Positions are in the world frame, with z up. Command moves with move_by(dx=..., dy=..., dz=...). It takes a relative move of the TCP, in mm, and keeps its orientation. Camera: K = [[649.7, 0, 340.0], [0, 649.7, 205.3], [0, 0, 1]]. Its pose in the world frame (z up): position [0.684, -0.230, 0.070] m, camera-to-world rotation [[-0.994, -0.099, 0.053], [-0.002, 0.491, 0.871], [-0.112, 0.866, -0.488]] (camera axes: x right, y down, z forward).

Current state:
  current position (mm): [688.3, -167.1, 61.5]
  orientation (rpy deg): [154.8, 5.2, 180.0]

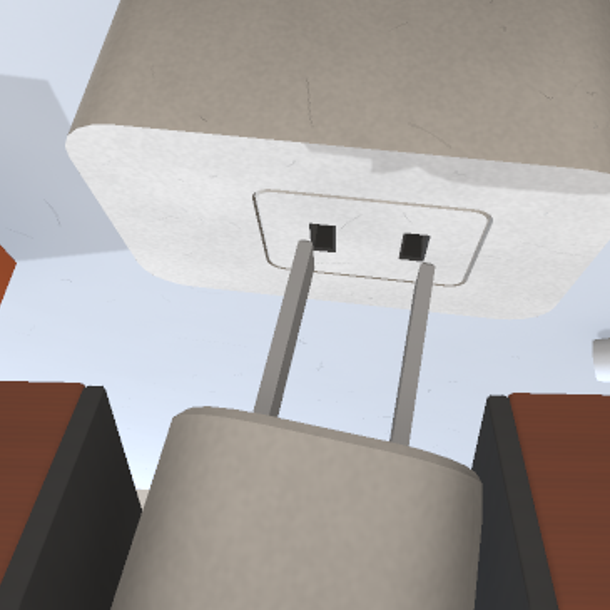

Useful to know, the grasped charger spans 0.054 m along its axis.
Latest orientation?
[154.8, 5.2, 180.0]

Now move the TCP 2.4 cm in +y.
move_by(dx=0.0, dy=24.0, dz=0.0)

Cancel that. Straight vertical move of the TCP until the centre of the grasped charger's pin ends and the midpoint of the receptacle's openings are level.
move_by(dx=0.0, dy=0.0, dz=-11.2)
